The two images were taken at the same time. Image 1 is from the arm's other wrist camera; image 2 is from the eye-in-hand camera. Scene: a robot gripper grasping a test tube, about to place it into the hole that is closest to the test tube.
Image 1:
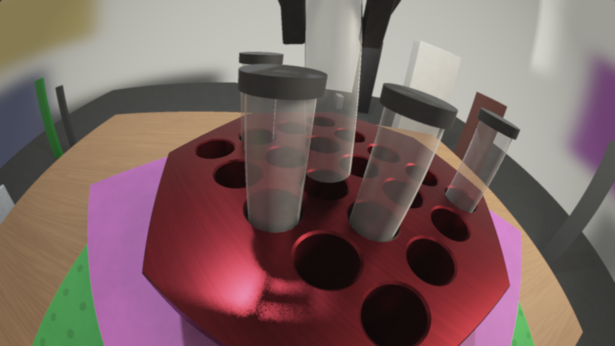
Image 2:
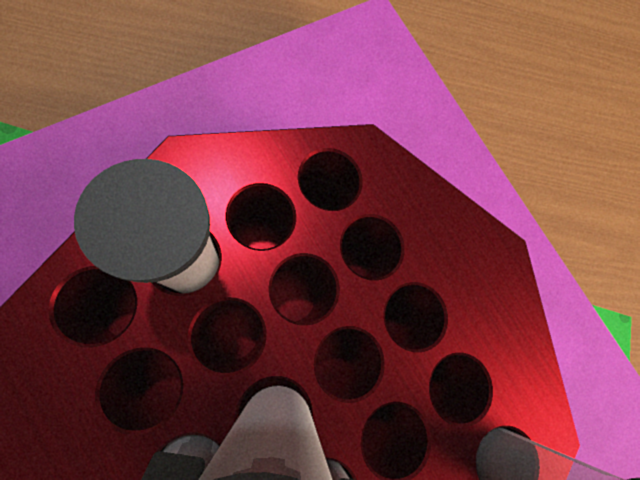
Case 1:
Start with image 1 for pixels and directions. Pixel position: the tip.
[327, 170]
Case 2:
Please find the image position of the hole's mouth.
[324, 183]
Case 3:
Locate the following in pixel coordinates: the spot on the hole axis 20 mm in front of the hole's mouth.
[331, 153]
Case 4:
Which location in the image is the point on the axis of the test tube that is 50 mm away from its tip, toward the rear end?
[332, 79]
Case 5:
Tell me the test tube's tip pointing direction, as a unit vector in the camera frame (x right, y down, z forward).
[-0.01, 0.84, 0.54]
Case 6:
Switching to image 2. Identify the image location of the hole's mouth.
[274, 417]
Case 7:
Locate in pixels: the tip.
[276, 422]
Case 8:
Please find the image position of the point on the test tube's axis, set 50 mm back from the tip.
[271, 464]
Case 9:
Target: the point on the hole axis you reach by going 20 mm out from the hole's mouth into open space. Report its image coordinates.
[279, 431]
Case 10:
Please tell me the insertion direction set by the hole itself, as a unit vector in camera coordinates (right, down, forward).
[-0.19, 0.21, 0.96]
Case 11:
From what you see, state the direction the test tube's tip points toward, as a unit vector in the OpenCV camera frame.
[-0.08, 0.27, 0.96]
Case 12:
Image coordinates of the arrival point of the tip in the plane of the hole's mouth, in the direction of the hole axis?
[274, 417]
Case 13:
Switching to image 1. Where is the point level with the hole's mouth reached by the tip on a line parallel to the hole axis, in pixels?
[325, 183]
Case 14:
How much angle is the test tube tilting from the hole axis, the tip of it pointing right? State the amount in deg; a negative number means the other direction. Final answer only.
7
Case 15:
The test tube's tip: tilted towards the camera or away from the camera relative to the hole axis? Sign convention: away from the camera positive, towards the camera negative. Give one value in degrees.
-1
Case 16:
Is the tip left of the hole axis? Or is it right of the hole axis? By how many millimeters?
Right, 0.1 mm
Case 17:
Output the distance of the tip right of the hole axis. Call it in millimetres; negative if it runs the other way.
0.1
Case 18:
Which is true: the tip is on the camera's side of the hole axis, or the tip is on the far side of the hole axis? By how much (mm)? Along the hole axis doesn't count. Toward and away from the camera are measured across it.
0.0 mm
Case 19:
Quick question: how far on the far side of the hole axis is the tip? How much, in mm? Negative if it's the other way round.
0.0
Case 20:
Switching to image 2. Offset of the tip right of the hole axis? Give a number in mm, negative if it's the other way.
0.1
